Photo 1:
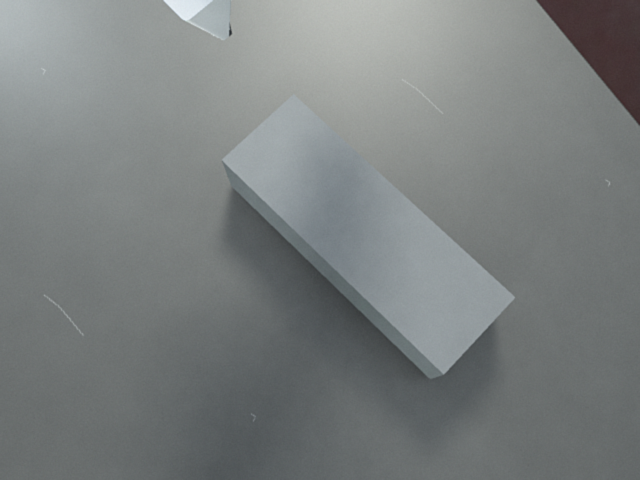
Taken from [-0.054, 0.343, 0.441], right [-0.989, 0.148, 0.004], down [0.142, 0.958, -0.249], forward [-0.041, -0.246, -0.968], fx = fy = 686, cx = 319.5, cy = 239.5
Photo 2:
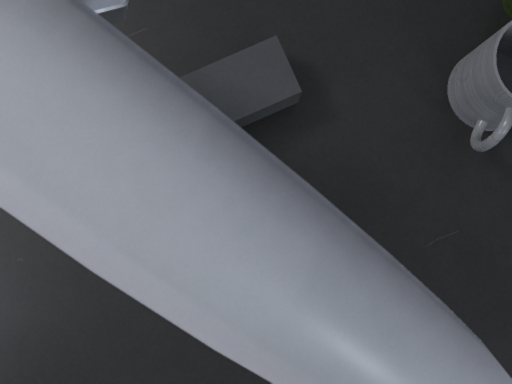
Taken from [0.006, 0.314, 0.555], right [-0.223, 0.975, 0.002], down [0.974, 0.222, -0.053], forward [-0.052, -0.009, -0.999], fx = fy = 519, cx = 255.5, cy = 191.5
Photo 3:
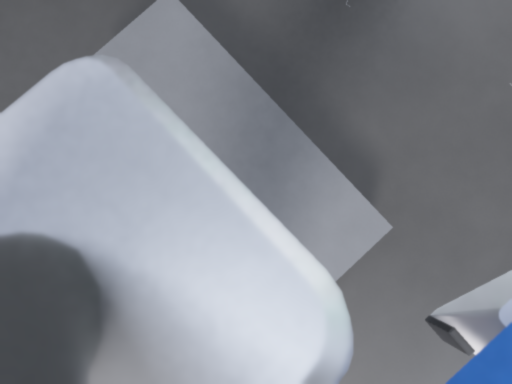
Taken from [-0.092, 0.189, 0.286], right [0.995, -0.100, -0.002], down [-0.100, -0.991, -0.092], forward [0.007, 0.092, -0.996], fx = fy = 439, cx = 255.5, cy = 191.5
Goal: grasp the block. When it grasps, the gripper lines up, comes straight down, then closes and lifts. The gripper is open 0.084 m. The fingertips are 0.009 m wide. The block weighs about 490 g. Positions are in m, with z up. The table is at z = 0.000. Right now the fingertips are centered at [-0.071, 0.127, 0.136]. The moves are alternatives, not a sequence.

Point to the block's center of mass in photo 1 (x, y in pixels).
[362, 237]

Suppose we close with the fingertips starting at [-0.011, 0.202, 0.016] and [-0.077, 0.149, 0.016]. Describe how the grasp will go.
It swings in the fingers, since they grip too far from its center of mass.

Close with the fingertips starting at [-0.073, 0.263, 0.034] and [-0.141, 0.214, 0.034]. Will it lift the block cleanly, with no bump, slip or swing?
Yes
